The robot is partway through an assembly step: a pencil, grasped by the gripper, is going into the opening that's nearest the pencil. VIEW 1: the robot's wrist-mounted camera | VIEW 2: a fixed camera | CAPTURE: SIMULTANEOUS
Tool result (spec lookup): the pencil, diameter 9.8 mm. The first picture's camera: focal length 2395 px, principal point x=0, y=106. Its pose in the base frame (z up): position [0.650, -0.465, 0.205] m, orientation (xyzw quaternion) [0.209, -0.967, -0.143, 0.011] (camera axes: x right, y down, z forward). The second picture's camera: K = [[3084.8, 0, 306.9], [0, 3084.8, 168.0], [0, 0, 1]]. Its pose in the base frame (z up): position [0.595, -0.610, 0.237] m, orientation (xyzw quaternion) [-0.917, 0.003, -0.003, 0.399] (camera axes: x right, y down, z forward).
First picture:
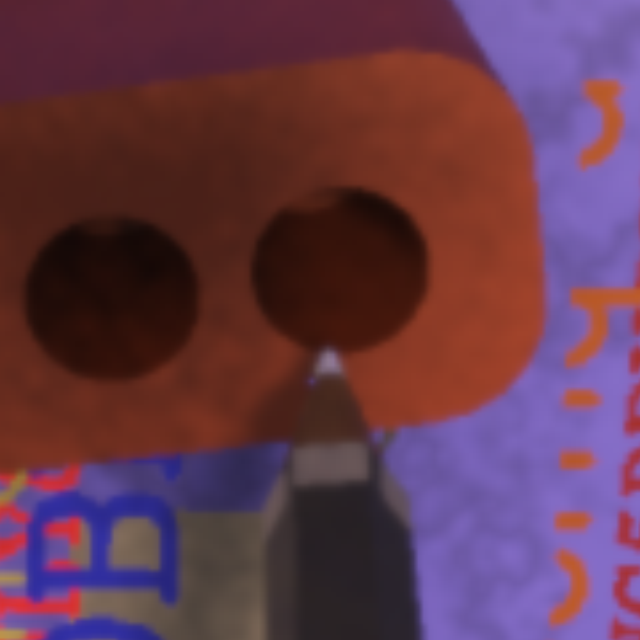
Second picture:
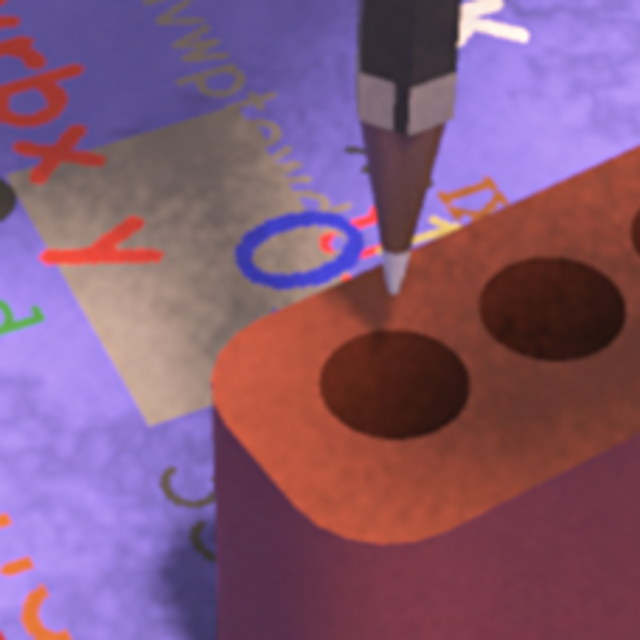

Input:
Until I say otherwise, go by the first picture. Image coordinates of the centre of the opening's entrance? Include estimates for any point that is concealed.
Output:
x=340, y=271
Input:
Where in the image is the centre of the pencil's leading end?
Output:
x=328, y=356
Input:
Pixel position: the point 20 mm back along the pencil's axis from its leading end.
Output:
x=335, y=489
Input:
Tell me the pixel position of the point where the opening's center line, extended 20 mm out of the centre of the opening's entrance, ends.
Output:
x=368, y=368
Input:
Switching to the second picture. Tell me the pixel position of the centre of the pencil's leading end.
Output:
x=393, y=290
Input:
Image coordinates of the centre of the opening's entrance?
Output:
x=394, y=383
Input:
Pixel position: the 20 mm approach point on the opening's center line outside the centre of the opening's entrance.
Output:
x=399, y=229
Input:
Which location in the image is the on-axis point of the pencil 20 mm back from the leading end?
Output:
x=403, y=114
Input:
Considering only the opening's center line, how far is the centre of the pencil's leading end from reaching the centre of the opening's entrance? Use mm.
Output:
8.2 mm
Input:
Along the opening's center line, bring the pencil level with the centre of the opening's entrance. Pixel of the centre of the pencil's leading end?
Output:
x=391, y=351
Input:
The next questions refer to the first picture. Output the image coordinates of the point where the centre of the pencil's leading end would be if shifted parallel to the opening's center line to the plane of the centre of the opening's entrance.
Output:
x=319, y=317
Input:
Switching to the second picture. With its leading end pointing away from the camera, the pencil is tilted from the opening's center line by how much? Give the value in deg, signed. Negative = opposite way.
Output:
-6
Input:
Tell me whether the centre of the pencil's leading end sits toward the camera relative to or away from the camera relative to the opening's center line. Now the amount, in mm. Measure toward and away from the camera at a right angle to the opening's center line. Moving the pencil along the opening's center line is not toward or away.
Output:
4.2 mm away
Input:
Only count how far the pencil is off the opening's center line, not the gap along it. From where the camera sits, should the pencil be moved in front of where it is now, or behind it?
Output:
in front
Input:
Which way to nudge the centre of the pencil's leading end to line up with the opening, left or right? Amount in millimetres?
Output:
0.4 mm right
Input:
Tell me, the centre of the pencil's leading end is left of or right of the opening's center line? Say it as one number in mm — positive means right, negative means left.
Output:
-0.4
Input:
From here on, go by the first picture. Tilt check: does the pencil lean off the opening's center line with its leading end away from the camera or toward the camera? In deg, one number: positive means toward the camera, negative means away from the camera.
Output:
4
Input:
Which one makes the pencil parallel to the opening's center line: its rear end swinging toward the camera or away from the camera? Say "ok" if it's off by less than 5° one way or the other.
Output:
ok
